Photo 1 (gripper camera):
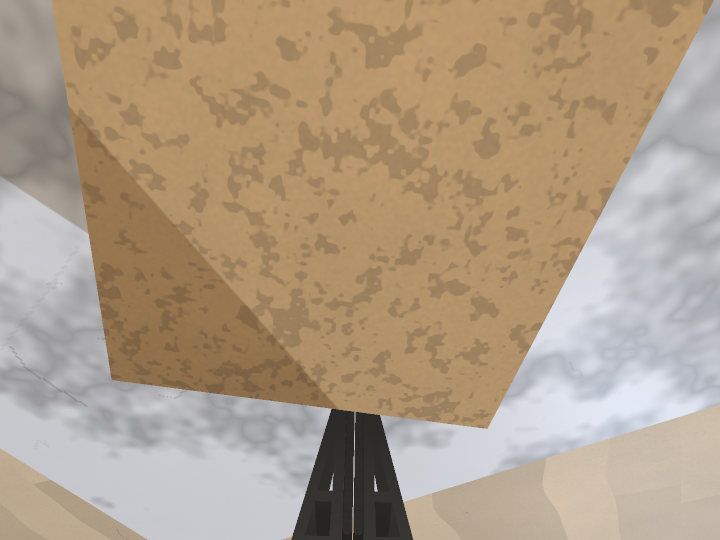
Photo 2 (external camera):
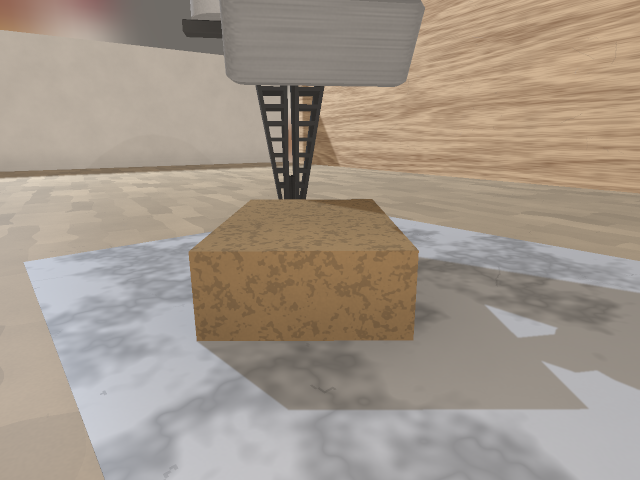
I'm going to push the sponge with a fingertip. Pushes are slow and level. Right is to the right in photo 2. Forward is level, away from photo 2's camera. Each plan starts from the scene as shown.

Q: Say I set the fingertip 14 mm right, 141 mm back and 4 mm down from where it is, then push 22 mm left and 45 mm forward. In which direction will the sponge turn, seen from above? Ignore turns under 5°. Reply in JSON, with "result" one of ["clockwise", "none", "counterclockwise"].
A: {"result": "clockwise"}

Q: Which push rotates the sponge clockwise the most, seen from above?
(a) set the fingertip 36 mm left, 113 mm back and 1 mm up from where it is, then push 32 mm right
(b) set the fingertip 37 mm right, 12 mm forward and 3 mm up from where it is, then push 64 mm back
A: (b)

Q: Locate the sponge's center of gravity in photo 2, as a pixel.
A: [309, 250]
